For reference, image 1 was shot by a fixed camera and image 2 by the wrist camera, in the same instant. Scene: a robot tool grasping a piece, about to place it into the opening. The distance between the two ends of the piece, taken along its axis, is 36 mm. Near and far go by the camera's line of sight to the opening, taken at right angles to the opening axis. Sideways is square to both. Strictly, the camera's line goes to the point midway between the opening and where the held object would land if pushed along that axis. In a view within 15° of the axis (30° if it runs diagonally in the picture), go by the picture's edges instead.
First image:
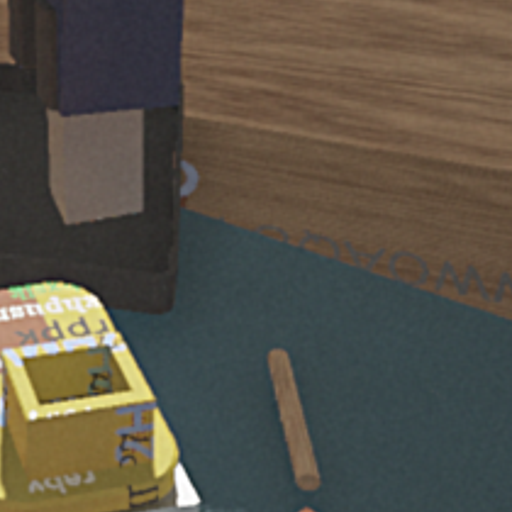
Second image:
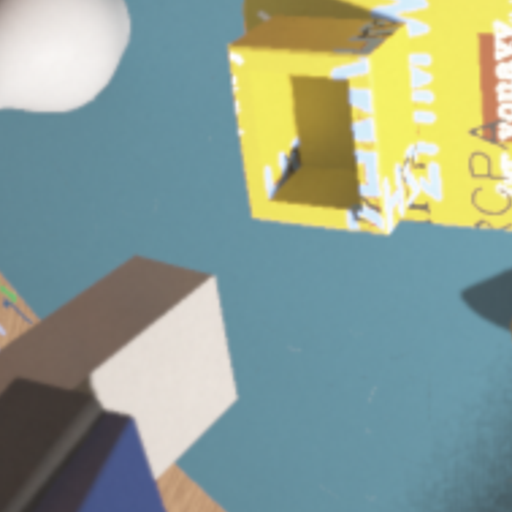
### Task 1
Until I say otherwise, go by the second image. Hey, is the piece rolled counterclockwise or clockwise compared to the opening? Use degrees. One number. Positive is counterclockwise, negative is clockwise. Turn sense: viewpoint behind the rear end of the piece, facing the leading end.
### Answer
-1
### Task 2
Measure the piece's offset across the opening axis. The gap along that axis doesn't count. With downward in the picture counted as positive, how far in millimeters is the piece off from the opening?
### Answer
+4.5 mm
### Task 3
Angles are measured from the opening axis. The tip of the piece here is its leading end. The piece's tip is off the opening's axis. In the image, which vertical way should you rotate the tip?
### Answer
Up
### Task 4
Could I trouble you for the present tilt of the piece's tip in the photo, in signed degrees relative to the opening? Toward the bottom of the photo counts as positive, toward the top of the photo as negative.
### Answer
+6°
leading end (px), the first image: [95, 204]
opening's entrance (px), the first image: [75, 373]
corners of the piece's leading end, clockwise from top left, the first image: [55, 195], [121, 184], [137, 212], [68, 224]
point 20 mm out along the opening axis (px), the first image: [74, 283]
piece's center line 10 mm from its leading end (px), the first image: [95, 158]
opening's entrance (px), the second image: [305, 142]
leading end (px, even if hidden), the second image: [189, 324]
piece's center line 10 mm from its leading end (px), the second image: [129, 374]
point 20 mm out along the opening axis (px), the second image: [233, 214]
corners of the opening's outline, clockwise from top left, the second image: [249, 70], [349, 78], [363, 212], [267, 201]
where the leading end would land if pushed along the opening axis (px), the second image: [322, 177]
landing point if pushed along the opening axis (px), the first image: [95, 364]
